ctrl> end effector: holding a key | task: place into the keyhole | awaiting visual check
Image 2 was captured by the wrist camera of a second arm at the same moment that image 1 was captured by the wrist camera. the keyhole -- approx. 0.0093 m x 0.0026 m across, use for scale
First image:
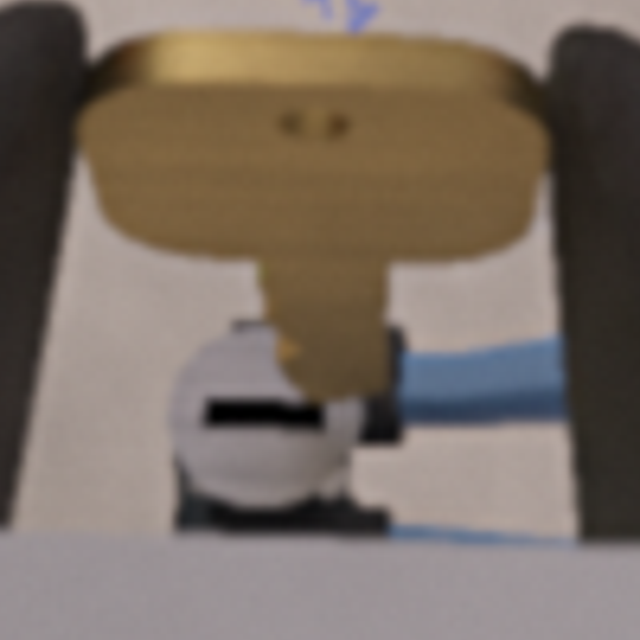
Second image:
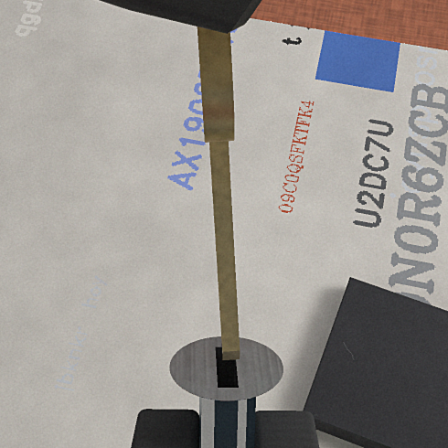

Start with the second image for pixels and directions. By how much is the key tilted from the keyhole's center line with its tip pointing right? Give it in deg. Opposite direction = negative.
4

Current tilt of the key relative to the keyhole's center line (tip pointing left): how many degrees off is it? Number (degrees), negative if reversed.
-4

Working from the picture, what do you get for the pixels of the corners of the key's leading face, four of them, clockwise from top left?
(222, 349), (238, 348), (239, 359), (222, 360)

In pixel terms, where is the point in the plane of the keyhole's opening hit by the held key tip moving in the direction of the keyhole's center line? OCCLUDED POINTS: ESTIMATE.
(230, 387)

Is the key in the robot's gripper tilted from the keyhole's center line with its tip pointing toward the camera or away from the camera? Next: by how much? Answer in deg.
Toward, 2°

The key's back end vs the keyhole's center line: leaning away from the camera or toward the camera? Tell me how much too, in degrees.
Away, 2°

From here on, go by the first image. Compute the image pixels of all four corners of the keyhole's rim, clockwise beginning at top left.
(204, 396), (326, 400), (325, 431), (201, 428)

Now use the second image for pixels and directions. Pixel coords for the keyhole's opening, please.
(226, 366)

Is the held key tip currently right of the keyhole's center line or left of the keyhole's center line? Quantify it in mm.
Right, 1 mm

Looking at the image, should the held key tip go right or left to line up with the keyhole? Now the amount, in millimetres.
Left, 1 mm

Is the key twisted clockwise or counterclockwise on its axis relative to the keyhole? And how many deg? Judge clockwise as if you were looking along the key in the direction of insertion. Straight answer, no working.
0°

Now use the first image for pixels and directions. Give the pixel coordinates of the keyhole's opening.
(264, 413)

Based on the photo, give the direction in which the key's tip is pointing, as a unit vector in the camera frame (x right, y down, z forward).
[-0.06, 0.42, 0.90]

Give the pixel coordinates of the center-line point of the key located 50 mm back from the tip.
(314, 97)

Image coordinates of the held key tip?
(327, 388)

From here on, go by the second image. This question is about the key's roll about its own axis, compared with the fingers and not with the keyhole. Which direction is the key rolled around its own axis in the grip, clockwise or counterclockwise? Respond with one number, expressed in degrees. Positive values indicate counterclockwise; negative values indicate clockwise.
0

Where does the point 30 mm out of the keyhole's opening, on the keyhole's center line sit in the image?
(230, 147)

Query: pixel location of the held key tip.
(230, 354)

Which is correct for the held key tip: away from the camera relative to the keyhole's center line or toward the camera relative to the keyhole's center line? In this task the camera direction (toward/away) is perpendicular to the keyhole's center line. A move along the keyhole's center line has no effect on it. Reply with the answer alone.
Toward

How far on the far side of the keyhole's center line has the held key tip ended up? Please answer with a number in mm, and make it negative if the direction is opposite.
-5

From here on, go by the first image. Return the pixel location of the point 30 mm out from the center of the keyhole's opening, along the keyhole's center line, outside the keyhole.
(263, 242)

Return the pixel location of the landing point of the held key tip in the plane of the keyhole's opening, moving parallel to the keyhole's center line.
(325, 412)

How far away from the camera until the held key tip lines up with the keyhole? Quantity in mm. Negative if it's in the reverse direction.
0
